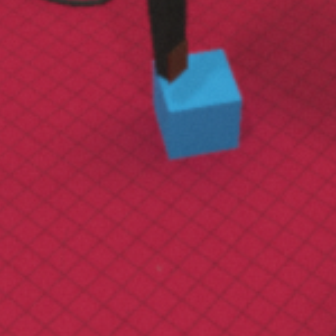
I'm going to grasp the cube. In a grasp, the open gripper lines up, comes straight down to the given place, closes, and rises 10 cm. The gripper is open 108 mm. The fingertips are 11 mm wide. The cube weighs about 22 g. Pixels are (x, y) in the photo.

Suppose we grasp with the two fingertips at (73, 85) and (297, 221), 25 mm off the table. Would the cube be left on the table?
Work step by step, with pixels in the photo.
Way in: clear.
Between the pads: nothing. They close 5 mm to the side of it.
Answer: Yes
